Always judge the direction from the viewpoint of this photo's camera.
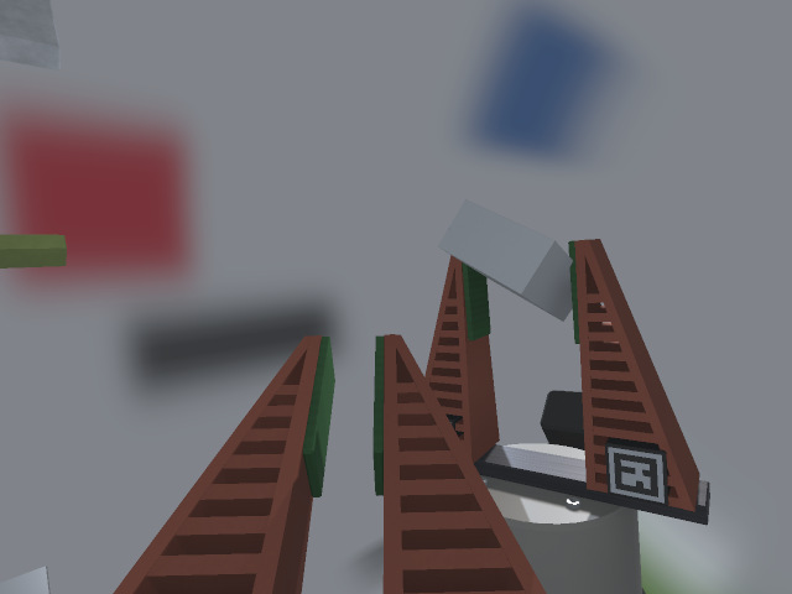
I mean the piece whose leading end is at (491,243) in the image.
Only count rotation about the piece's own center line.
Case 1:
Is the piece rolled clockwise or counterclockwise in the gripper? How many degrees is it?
clockwise, 30°

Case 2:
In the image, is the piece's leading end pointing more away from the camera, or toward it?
toward

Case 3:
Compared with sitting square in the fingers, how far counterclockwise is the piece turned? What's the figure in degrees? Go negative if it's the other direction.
-30
